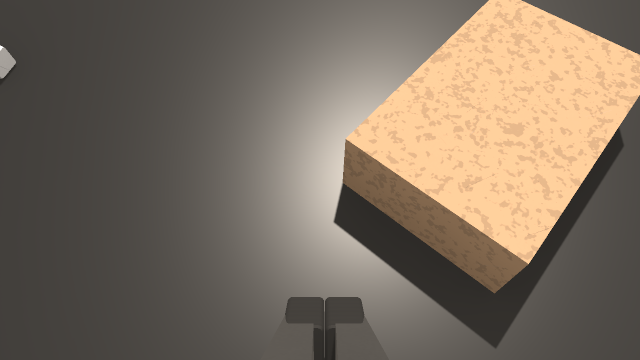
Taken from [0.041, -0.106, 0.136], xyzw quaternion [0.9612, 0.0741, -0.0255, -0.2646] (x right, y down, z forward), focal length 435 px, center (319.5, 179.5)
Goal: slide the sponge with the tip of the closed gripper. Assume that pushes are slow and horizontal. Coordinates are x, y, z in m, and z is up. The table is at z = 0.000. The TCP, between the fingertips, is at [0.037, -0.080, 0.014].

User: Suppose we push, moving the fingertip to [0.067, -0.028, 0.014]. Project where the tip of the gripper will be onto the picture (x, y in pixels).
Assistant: [438, 180]

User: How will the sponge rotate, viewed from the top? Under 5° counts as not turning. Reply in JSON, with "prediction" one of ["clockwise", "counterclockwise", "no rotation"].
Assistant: {"prediction": "no rotation"}
